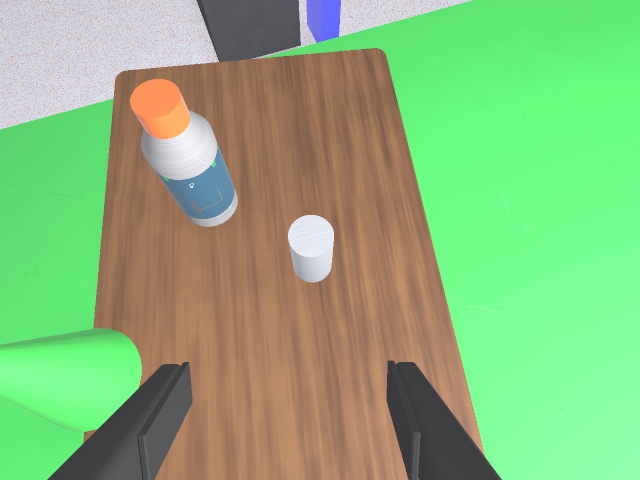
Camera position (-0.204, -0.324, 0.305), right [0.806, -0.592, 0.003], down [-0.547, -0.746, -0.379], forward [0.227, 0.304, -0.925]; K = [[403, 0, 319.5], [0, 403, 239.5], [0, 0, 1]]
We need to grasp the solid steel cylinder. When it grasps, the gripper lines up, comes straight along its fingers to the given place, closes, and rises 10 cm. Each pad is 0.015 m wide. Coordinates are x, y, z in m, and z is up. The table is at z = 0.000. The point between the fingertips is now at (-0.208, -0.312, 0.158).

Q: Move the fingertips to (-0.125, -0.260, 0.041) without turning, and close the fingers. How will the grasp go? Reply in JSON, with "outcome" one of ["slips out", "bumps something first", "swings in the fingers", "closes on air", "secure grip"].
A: {"outcome": "bumps something first"}

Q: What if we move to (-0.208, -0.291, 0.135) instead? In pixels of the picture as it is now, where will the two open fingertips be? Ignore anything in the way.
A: (182, 341) and (345, 339)

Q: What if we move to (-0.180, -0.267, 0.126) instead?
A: (215, 266) and (359, 265)

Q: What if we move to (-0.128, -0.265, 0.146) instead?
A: (303, 184) and (451, 183)

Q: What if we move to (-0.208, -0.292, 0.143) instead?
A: (177, 340) and (347, 339)
